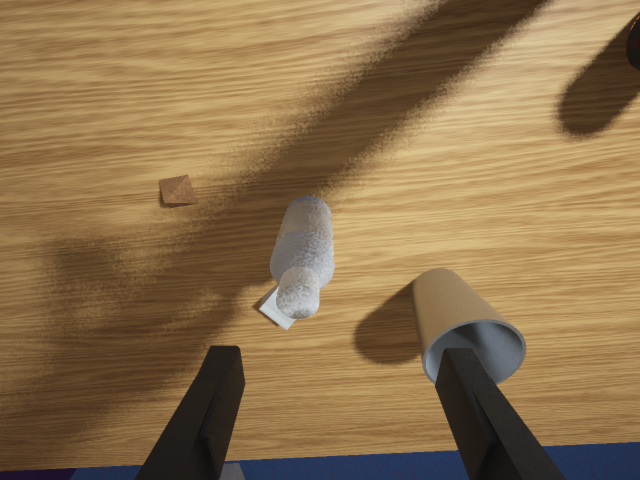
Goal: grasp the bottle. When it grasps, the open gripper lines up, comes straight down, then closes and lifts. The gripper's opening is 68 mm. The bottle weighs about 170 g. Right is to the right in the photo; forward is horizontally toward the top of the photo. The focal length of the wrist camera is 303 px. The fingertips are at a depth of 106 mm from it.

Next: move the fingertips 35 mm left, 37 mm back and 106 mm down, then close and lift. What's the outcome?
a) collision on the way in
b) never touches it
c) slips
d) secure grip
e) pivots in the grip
d

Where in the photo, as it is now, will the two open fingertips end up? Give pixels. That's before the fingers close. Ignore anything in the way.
[236, 281] and [331, 282]

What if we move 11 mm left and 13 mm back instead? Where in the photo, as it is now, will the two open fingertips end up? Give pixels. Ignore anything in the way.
[218, 390] and [403, 392]
